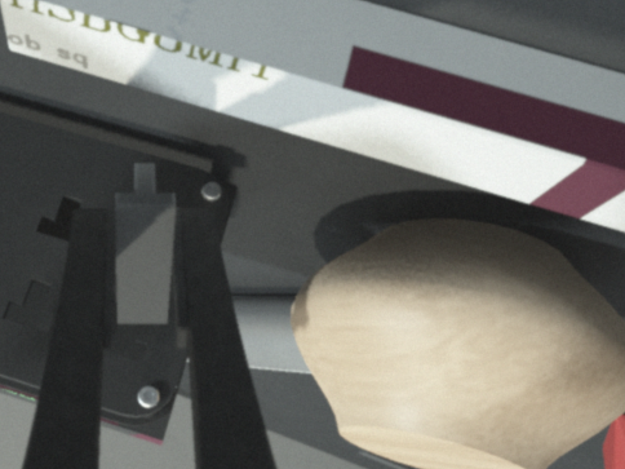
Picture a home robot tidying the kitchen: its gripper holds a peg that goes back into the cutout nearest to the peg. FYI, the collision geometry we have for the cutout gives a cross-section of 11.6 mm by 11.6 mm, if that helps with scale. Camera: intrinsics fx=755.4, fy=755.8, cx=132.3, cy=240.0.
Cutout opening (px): (125, 331)
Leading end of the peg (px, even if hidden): (142, 303)
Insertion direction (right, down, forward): [0.00, 0.35, 0.94]
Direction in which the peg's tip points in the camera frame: [0.00, 0.61, 0.79]

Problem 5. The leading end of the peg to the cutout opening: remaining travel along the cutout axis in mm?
Unclear from nearly end-on: about 11 to 30 mm. A look from the side would help.
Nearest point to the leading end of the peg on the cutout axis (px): (124, 307)
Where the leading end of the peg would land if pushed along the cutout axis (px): (141, 328)

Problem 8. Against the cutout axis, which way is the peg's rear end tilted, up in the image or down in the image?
Up

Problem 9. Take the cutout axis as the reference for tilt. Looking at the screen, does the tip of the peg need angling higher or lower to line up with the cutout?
Higher

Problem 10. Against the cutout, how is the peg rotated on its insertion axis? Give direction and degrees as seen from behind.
Anticlockwise 17.6°

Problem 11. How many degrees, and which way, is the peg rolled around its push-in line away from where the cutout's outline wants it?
17.6° counterclockwise.

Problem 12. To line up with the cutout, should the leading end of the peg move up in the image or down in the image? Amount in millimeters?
Down, 1 mm
